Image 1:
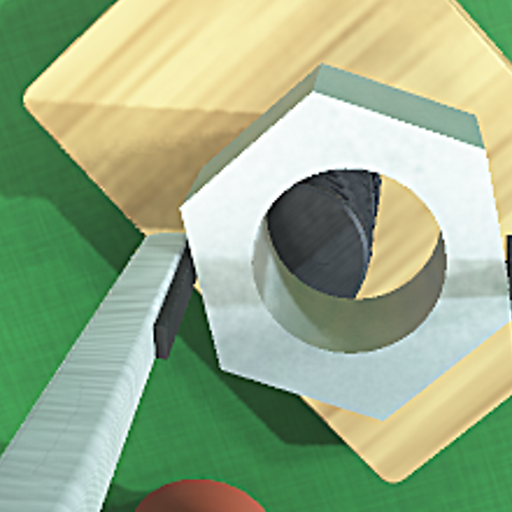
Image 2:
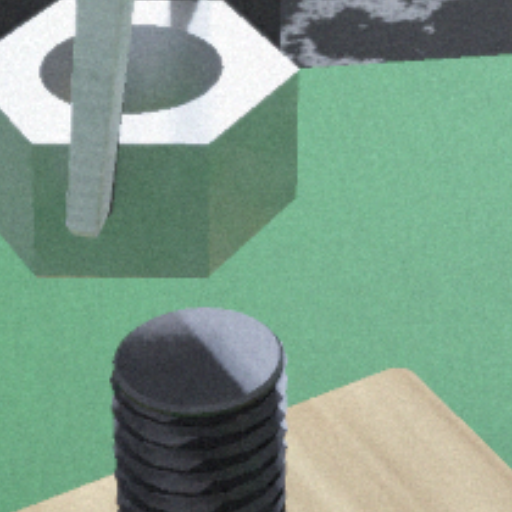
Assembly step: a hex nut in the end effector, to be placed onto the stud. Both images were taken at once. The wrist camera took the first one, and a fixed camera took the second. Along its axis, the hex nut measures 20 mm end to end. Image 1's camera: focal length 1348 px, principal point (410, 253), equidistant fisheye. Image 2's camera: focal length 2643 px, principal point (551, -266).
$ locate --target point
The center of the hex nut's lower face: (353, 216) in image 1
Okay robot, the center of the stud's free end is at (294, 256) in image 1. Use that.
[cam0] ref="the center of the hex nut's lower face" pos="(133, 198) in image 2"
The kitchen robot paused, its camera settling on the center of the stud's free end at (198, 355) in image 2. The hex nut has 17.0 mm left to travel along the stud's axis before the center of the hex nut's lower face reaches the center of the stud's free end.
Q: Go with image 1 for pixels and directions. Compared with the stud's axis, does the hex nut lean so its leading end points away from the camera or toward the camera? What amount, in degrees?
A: 0°

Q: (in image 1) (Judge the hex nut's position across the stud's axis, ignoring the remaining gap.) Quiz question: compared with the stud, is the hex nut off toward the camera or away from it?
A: Toward it

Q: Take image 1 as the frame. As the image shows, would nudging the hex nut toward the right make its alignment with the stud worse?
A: Yes

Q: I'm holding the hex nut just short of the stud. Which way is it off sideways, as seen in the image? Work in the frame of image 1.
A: Right.
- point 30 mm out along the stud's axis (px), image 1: (273, 324)
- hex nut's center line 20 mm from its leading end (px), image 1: (349, 261)
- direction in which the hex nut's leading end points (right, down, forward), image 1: [-0.01, -0.31, 0.95]
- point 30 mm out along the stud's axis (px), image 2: (194, 166)
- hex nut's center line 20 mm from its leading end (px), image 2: (131, 70)
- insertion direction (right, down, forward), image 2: [-0.03, 0.92, 0.40]
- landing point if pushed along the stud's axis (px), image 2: (136, 302)
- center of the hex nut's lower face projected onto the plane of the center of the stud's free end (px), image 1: (359, 185)

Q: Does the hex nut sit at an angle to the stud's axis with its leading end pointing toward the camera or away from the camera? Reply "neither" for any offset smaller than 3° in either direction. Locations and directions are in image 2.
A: neither
